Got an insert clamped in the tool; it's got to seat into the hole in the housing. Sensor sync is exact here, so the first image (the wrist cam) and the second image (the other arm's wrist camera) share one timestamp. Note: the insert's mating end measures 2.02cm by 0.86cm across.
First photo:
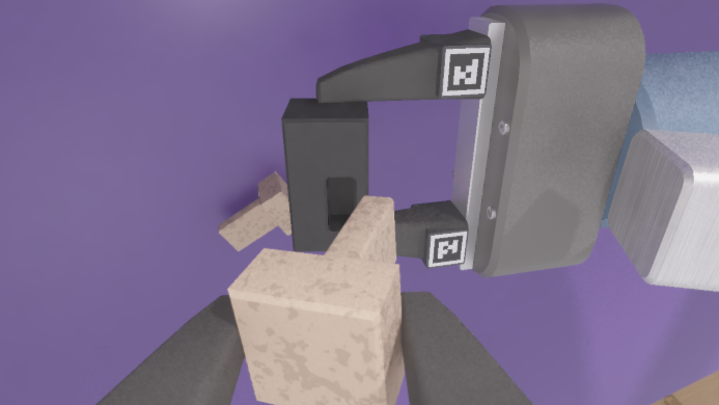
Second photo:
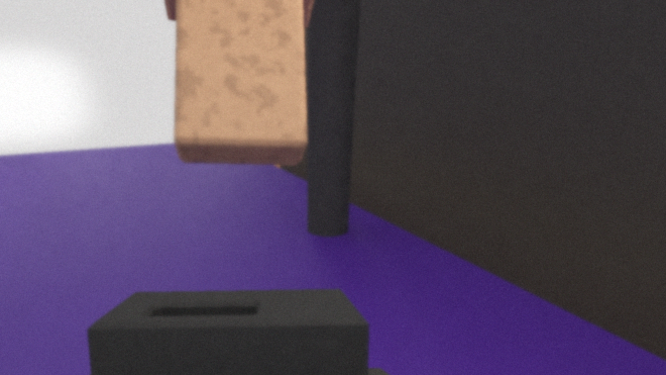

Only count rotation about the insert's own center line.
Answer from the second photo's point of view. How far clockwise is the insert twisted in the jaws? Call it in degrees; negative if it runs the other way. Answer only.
4.3
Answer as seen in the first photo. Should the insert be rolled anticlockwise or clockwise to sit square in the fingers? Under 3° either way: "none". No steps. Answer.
clockwise
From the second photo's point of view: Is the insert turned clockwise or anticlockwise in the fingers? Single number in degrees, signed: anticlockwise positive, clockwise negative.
-4.3
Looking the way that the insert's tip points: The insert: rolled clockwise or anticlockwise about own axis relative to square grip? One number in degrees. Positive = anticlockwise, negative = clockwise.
4.3
